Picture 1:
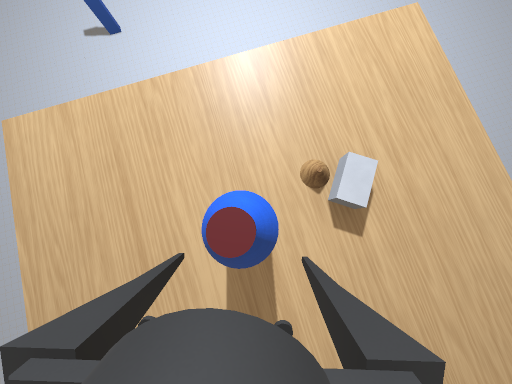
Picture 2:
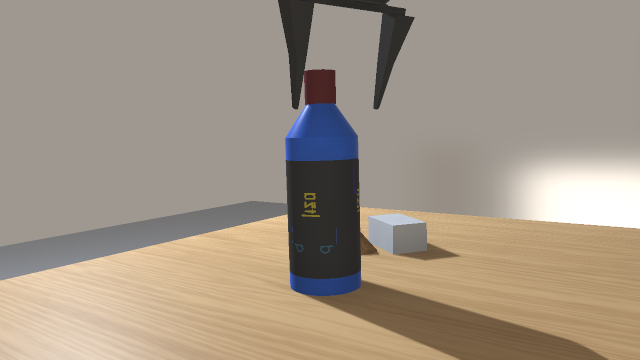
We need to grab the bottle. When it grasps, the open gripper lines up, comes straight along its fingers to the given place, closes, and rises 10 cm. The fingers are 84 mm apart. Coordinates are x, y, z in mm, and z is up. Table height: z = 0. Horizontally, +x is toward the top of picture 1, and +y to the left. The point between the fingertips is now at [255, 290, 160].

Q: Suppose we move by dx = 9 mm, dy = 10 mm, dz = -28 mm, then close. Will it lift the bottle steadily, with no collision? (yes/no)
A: yes

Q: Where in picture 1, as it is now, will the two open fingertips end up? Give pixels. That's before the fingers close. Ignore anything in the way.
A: [186, 239] and [283, 241]

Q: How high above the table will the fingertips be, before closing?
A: 132 mm
